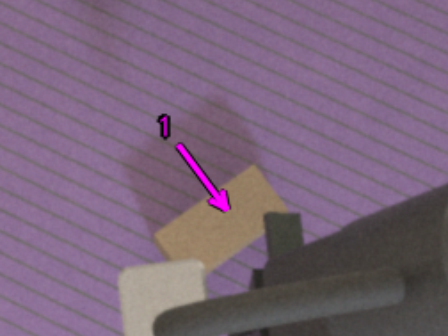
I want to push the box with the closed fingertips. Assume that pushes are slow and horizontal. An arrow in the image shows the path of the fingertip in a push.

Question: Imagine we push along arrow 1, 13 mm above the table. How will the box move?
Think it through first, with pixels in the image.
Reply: The push goes from [179, 146] to [225, 208].
In the image, it goes mostly down.
The center of mass is at [219, 227].
The push's line passes right of the center of mass.
Pushing down, right of the center of mass, turns it clockwise.
Answer: It slides, and turns clockwise by about 30° (seen from above).
